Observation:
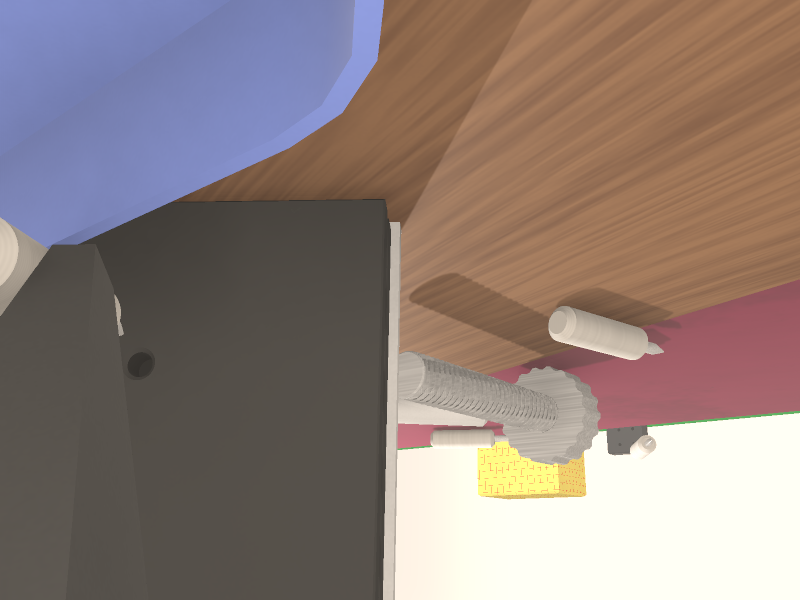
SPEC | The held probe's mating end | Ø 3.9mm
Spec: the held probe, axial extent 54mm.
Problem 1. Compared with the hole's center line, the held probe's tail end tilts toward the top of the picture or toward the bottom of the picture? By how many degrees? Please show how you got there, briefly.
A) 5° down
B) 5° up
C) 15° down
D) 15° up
Tip at [122, 333]
30 mm back along its center line: [51, 296]
If it were straight, that would be at [40, 279]
The difference has a component of 17.2 px toward the bottom of the picture
At about 6.28 px/mm, that's 17.2 / 6.28 = 2.7 mm
Its tail end leans asin(2.7 / 30) = 5° that way, so its tip points toward the top of the picture
So: A

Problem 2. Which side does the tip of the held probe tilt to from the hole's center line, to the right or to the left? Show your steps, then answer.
Tip at [122, 333]
30 mm back along its center line: [51, 296]
If it were straight, that would be at [40, 279]
The difference has a component of 13.1 px to the right
At about 6.38 px/mm, that's 13.1 / 6.38 = 2.1 mm
Its tail end leans asin(2.1 / 30) = 4° that way, so its tip points to the left
So: Left

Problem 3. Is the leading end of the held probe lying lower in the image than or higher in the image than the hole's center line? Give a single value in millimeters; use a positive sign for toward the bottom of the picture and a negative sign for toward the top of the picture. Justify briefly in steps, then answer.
Tip at [122, 333], hole at [138, 363]
Gap along the axis ≈ 9.0 mm
Pushed straight in, it lands at [140, 345]
Its miss has a component of 17.9 px toward the top of the picture
Scale that way ≈ 4.86 px/mm
Offset = 17.9 / 4.86 = 3.7 mm
So: -3.7
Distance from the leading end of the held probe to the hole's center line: 3.7 mm
